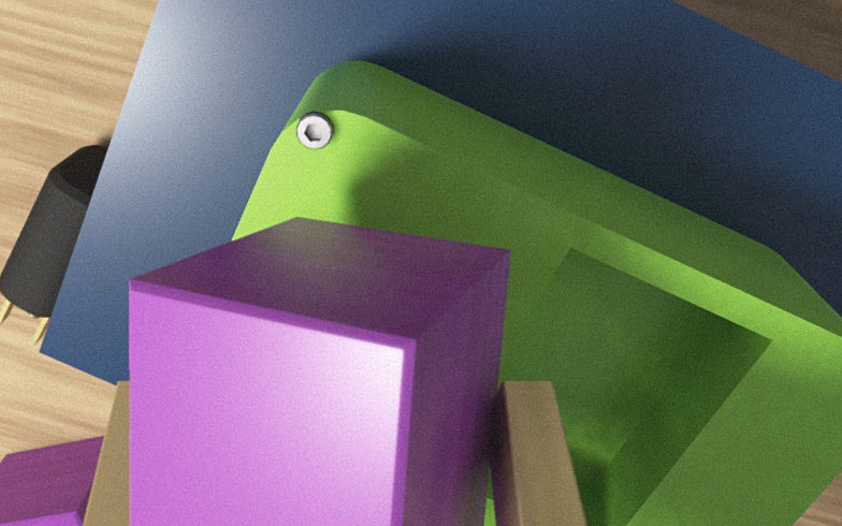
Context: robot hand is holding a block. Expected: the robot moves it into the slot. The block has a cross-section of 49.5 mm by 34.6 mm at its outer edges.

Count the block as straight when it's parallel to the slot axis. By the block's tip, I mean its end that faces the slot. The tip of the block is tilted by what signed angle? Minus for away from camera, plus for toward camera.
-14.0°

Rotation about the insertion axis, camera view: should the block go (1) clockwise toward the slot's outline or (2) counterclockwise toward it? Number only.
1

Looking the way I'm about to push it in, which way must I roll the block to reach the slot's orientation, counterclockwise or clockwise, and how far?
Clockwise, 23.7°.

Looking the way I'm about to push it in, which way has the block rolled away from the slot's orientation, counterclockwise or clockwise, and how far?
Counterclockwise, 23.7°.

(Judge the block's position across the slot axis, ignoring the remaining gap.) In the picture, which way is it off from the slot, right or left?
left

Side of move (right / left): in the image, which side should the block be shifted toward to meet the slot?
Right

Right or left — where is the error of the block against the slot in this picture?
Left

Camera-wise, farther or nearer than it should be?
Nearer

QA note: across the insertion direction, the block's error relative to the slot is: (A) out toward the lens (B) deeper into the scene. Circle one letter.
A

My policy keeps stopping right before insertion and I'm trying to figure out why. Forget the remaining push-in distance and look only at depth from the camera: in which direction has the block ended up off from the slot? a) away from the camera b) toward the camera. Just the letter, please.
b

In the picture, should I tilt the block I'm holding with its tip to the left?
Yes

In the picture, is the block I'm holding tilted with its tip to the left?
No
